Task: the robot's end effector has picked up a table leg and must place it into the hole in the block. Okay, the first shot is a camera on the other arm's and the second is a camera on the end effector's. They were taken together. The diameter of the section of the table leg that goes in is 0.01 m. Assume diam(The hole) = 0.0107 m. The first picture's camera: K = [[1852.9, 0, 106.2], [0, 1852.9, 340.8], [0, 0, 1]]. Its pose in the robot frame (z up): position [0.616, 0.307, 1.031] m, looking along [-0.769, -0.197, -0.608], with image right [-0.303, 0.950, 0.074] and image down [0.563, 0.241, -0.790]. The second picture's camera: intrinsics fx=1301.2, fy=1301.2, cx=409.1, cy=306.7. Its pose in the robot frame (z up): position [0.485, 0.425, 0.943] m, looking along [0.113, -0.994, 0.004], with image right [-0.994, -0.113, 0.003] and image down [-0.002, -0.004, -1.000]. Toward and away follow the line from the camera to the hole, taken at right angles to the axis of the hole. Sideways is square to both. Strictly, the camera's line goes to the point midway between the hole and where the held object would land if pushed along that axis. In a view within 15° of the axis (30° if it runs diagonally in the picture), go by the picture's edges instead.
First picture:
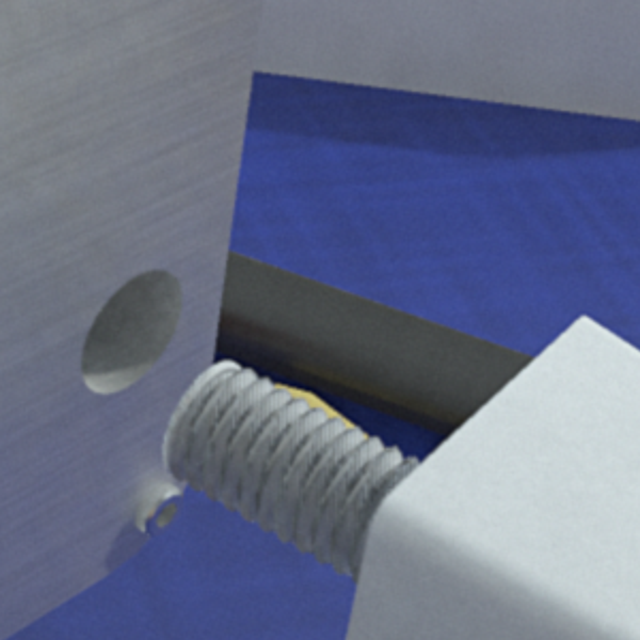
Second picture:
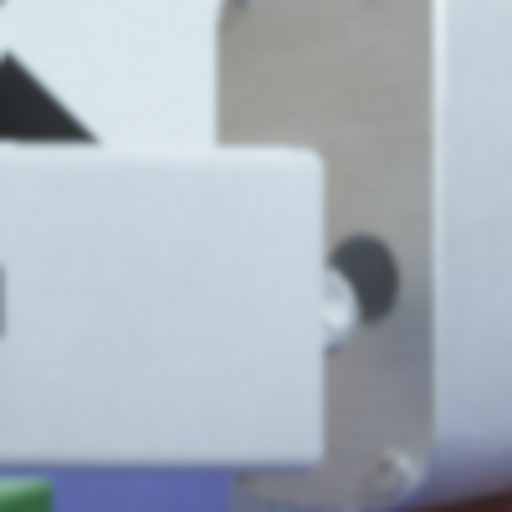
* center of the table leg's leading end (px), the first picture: [200, 417]
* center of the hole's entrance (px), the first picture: [132, 332]
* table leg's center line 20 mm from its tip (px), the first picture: [428, 545]
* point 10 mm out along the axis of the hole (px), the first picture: [228, 397]
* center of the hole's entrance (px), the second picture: [360, 281]
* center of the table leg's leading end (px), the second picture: [317, 312]
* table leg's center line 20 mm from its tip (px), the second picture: [203, 311]
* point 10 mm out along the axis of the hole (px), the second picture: [302, 279]
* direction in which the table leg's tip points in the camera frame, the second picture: [0.47, 0.01, 0.88]
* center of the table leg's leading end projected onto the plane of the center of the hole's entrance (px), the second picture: [360, 312]
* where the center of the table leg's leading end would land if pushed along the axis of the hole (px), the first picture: [129, 367]
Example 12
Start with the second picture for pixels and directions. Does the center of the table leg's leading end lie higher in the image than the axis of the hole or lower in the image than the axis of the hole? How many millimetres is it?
3.5 mm lower
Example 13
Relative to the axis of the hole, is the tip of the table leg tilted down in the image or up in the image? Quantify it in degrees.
0°
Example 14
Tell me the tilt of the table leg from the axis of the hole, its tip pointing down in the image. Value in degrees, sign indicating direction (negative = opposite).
0
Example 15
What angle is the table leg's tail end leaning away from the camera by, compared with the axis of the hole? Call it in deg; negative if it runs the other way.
-7
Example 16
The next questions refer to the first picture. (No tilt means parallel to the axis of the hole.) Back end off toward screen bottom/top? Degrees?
Toward screen top, 5°
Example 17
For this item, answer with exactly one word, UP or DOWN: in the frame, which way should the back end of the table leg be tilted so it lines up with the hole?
DOWN
